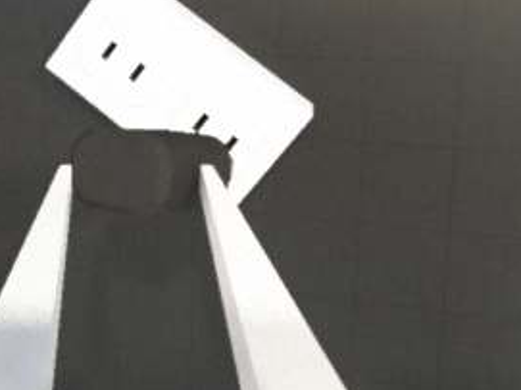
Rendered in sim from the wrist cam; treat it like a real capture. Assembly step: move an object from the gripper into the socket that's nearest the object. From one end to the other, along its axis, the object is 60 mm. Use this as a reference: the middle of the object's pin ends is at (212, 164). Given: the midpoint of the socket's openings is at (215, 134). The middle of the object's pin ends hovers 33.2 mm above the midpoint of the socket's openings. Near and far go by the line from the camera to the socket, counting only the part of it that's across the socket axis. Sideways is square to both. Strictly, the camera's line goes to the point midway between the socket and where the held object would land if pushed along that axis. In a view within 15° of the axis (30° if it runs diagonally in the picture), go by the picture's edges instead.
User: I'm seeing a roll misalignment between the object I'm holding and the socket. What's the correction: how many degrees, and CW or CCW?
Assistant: 34.6° CW
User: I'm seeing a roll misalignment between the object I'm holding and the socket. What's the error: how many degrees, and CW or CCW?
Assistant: 34.6° CCW
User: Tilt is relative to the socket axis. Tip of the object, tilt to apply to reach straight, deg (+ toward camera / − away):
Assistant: 5.0°
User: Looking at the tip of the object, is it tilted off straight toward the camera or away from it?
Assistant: Away
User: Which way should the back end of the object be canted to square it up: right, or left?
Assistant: It should be canted right.
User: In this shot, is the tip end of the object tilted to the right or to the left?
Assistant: It's tilted to the right.
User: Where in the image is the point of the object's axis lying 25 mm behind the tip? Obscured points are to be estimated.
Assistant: (177, 167)
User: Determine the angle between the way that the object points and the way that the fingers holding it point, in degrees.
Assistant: 39.0
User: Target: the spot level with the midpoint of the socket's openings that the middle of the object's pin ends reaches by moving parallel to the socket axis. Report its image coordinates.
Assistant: (224, 138)
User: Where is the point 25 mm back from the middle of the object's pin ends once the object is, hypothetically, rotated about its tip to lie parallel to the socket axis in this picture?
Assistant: (200, 189)
